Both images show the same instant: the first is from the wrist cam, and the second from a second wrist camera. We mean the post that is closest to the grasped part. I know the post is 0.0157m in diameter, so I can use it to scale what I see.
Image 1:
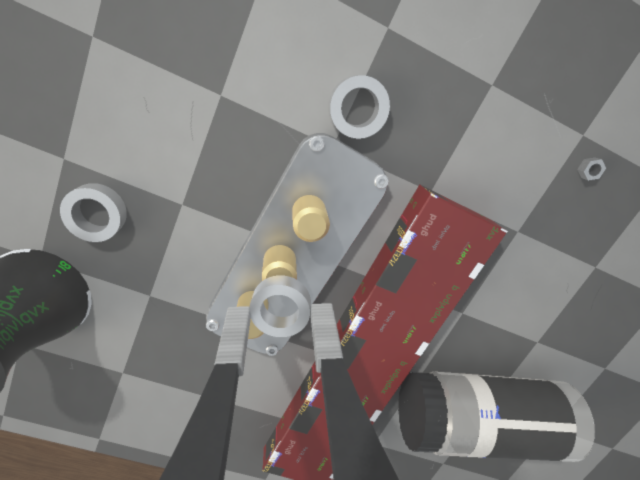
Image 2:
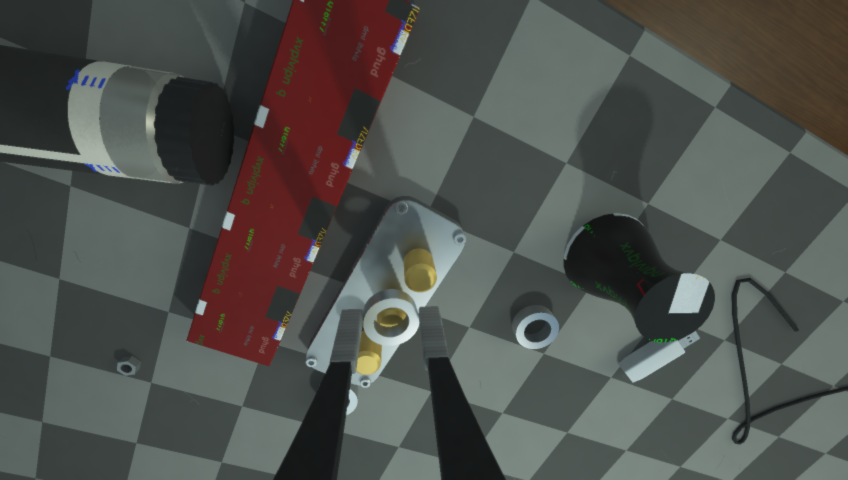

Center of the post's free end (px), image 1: (279,279)
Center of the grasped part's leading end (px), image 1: (281,301)
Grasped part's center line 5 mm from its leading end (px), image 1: (280,307)
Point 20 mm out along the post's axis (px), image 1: (278,303)
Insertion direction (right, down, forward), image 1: [-0.07, -0.38, 0.92]
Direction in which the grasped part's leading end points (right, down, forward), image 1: [0.03, -0.38, 0.93]
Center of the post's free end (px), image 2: (392,324)
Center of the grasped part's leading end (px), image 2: (389,312)
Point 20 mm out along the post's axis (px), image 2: (392,350)
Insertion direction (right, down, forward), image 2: [-0.07, -0.39, 0.92]
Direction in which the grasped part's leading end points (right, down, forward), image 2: [-0.17, -0.40, 0.90]
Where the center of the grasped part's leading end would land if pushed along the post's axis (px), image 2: (390,308)
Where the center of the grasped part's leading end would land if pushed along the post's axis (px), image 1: (281,297)

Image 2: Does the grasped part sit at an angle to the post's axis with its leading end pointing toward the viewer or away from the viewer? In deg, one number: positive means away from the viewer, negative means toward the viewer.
0

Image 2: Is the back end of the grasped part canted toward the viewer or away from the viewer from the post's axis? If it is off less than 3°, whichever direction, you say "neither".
neither

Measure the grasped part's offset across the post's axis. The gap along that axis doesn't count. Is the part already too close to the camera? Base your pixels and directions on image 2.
Yes

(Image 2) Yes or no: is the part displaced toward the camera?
Yes

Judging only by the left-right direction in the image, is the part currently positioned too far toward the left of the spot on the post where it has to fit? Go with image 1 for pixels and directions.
No

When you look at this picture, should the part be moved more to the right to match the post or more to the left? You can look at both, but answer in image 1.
left
